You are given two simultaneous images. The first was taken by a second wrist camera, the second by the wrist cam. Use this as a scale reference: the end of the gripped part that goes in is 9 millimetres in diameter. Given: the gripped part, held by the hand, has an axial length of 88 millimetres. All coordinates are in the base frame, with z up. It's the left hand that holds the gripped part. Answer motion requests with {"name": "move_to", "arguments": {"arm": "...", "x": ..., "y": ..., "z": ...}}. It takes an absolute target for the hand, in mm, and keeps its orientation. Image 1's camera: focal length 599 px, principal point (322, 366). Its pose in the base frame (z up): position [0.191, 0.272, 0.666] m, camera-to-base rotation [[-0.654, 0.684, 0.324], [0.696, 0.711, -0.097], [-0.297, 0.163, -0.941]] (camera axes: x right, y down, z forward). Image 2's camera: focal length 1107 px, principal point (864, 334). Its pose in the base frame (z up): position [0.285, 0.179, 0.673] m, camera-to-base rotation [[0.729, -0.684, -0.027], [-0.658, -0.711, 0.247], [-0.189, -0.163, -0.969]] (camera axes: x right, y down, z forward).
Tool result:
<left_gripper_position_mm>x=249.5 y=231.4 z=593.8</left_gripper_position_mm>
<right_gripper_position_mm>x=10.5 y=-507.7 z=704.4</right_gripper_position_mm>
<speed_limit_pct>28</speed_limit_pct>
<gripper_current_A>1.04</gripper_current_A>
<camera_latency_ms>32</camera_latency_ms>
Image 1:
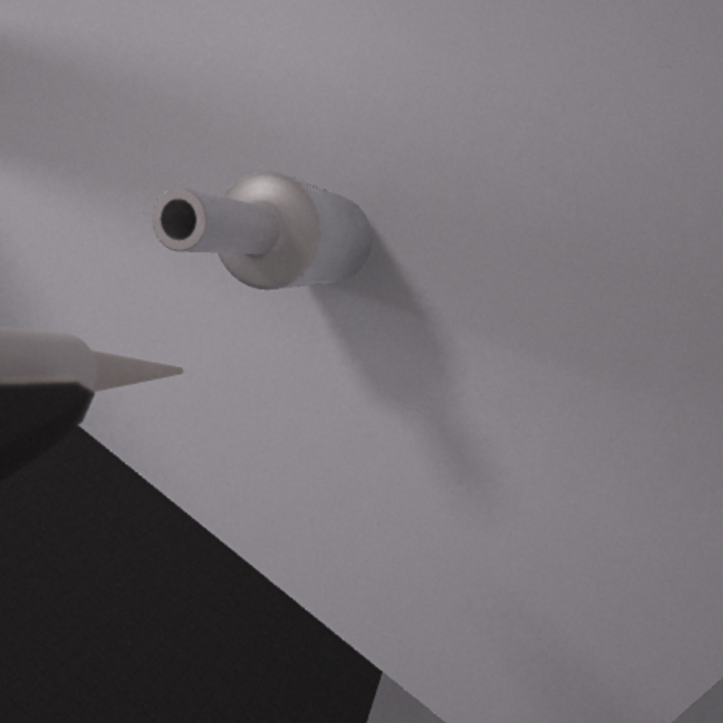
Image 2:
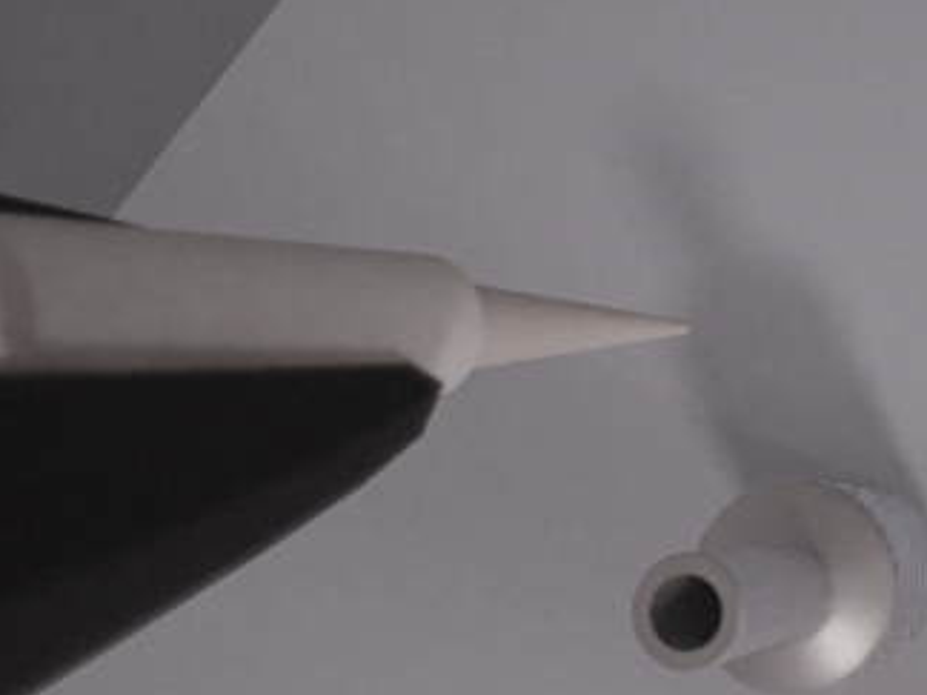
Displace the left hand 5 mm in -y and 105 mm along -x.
{"name": "move_to", "arguments": {"arm": "left", "x": 144.5, "y": 226.4, "z": 593.8}}
